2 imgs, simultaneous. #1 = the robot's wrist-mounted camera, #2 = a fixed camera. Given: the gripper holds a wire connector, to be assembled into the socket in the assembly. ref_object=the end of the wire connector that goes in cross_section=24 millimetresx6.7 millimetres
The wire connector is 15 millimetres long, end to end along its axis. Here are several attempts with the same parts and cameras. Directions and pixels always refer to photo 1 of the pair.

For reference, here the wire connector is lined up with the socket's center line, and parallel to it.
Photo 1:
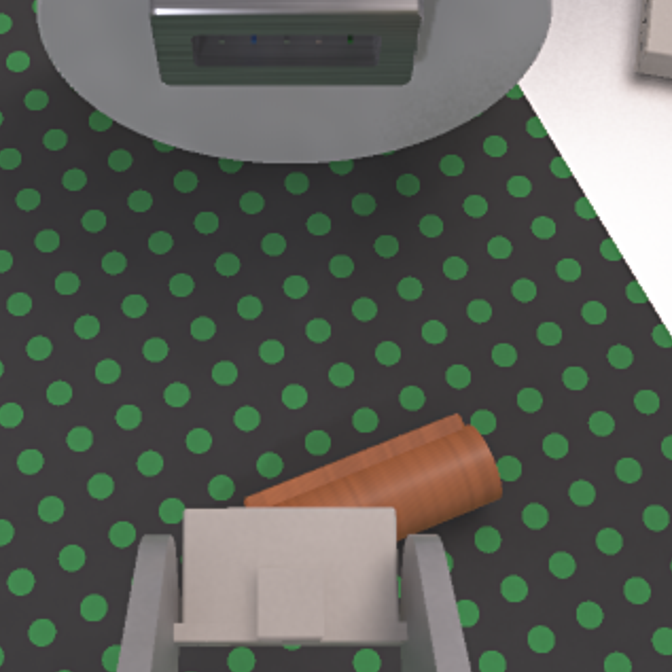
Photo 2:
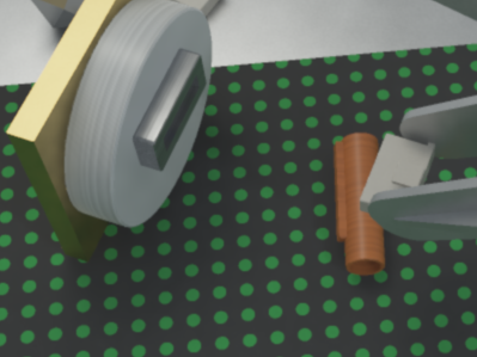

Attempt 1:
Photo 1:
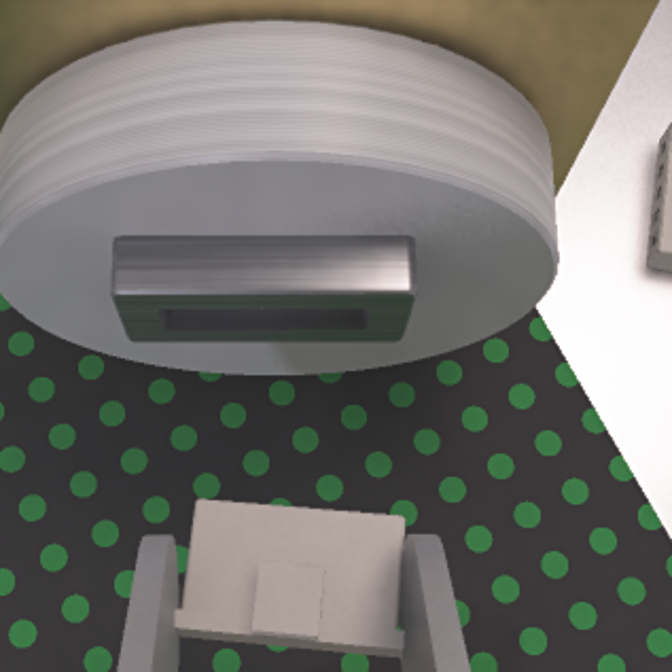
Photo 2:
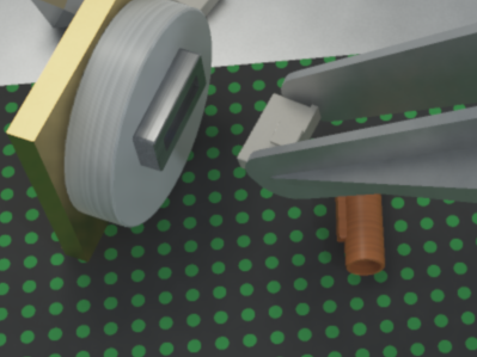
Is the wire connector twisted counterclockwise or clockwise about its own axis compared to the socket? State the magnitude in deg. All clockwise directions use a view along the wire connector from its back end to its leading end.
counterclockwise, 5 deg
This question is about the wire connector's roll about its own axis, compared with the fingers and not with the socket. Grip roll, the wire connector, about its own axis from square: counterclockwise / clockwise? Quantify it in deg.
counterclockwise, 5 deg
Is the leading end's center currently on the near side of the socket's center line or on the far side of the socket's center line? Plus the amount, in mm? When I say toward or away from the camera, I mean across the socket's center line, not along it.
far side, 4.3 mm
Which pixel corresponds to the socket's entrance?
[264, 319]

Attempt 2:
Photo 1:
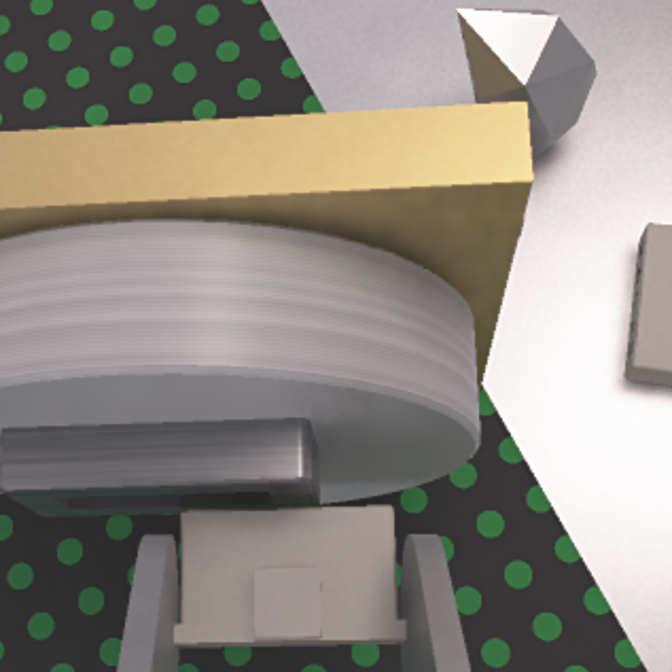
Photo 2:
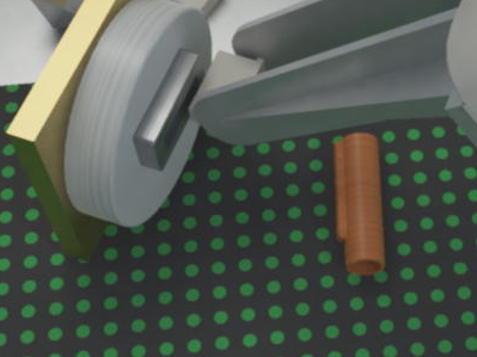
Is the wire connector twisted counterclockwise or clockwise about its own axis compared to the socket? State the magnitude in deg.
clockwise, 3 deg
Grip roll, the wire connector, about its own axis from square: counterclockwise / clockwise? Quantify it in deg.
counterclockwise, 3 deg
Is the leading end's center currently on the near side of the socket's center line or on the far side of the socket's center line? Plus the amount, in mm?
far side, 1.7 mm
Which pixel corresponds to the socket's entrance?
[165, 500]
